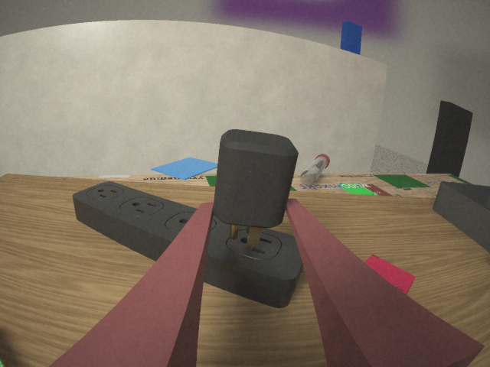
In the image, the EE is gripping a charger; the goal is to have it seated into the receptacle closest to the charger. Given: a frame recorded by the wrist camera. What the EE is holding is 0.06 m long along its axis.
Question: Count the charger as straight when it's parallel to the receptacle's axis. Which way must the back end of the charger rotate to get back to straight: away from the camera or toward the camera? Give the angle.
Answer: Away from the camera, 4°
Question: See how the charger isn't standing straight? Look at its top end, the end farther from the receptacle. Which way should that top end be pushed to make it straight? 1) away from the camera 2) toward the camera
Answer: 1
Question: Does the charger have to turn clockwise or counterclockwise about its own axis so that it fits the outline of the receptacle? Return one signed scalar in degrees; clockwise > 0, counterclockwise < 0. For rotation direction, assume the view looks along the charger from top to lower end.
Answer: 25
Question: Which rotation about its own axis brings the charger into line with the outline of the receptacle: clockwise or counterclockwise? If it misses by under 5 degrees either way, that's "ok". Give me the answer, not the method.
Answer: Clockwise
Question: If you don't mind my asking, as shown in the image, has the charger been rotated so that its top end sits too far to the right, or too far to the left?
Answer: Its top end sits 3° too far to the right.
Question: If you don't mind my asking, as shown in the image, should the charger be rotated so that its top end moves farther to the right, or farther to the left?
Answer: Its top end should move 3° farther to the left.
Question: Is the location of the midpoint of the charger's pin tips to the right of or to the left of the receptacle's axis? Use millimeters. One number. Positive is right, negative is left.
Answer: -7.1
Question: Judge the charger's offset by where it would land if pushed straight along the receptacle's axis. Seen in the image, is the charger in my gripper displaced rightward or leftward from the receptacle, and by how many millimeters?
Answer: Leftward, 7.1 mm
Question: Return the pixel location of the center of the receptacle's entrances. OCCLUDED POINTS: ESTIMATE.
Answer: (254, 243)
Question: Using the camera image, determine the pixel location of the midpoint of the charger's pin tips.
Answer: (242, 238)
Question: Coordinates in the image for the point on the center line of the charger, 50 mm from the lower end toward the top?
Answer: (256, 157)
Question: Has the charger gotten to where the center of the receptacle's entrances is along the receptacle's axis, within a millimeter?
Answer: No
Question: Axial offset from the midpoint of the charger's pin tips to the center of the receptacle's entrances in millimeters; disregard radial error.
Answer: 5.0 mm
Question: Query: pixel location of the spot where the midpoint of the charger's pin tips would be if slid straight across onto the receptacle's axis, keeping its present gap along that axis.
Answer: (255, 236)
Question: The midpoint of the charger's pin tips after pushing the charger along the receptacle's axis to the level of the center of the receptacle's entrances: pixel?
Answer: (242, 245)
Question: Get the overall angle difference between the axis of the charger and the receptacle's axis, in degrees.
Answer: 5 degrees
